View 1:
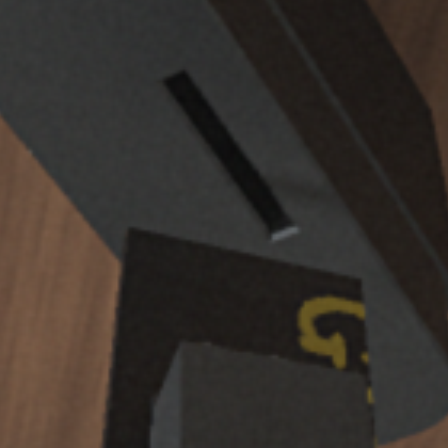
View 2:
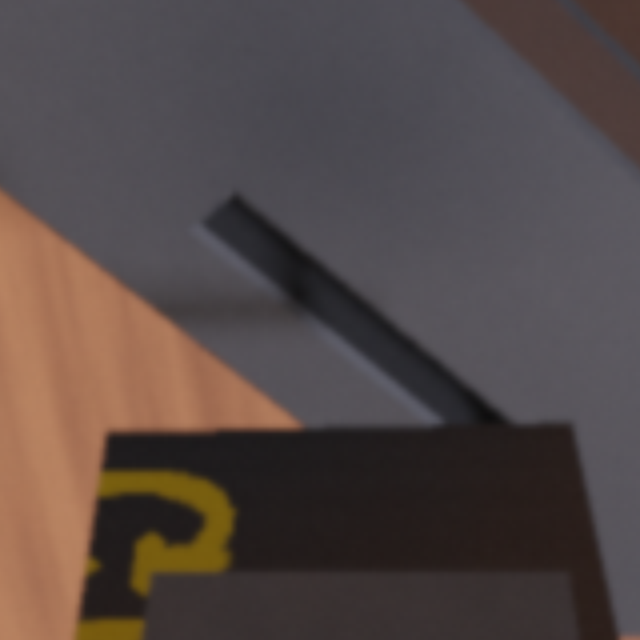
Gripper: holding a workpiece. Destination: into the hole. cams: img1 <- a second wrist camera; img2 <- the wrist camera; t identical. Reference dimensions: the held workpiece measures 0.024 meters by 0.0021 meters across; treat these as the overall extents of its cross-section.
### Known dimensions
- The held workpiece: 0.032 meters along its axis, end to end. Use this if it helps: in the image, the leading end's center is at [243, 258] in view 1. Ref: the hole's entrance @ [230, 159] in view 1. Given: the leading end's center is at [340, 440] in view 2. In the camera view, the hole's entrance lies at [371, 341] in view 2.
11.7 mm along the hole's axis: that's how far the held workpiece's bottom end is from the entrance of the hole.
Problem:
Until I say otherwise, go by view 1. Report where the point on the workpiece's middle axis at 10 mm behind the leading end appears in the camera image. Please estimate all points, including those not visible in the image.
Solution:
[242, 338]
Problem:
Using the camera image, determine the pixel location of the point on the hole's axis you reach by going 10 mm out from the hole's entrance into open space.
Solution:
[231, 228]
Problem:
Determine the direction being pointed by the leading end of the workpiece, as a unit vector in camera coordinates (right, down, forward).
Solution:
[0.02, -0.54, 0.84]
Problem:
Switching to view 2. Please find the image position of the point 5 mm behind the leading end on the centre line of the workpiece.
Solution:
[342, 504]
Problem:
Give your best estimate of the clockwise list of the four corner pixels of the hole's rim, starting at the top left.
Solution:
[199, 228], [233, 198], [531, 445], [497, 470]
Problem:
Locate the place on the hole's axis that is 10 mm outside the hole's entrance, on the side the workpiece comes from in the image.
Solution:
[375, 450]
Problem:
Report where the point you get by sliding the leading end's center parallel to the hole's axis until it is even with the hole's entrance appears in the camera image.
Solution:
[339, 311]
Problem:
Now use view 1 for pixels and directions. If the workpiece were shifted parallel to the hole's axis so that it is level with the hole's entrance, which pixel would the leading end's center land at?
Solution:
[241, 176]
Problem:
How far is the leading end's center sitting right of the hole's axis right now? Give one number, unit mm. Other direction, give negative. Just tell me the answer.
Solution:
1.1
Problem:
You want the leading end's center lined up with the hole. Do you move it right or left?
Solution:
left
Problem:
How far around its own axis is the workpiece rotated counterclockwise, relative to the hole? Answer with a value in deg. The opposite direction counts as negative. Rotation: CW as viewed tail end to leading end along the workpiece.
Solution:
45
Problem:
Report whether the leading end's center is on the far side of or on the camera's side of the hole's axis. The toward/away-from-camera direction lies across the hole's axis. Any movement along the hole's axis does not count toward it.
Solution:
far side
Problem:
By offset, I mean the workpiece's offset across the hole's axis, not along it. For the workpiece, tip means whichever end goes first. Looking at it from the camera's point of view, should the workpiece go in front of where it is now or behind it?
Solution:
front
